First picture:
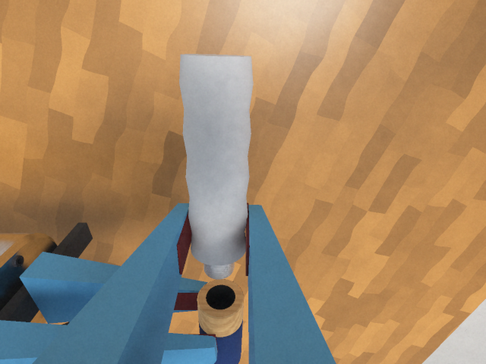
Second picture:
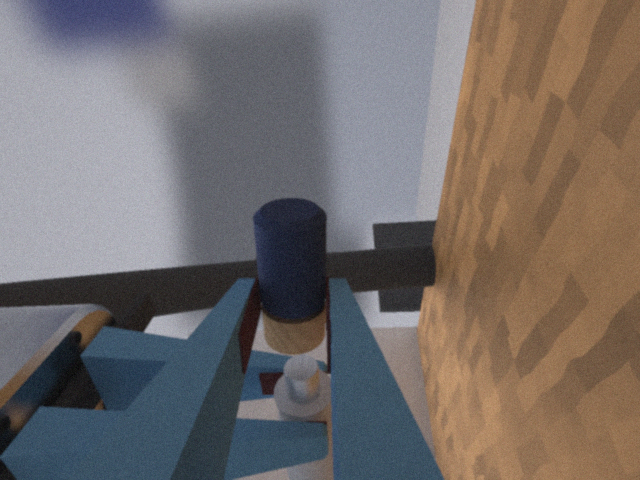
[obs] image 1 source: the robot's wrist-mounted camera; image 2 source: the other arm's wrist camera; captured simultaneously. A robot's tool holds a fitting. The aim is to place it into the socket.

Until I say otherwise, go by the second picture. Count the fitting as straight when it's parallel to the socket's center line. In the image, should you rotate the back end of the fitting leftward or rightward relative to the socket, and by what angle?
Leftward, 3.4°
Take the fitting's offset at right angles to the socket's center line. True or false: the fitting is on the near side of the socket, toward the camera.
True
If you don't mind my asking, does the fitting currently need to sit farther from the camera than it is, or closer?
farther
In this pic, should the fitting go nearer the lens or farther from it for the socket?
Farther
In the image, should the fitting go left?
Yes
